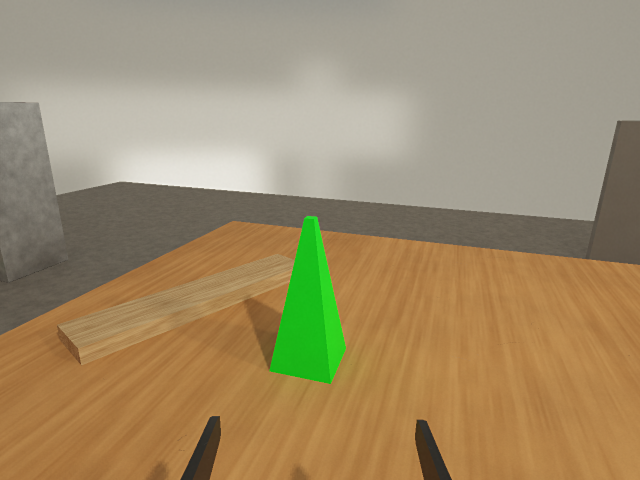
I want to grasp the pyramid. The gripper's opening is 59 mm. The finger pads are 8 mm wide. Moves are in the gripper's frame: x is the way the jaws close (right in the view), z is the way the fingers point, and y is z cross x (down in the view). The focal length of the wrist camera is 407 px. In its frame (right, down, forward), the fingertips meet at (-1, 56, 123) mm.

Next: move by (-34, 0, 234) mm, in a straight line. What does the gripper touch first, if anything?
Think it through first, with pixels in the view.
Path of the gripper's tip: (318, 426) to (281, 220)
Height above the table: 74 mm to 74 mm
After 174 mm, a finger hits the pyramid at (327, 266).
Answer: The pyramid

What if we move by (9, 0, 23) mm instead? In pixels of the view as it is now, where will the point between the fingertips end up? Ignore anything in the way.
(343, 379)

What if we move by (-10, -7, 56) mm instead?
(295, 314)

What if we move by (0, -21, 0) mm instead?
(319, 365)
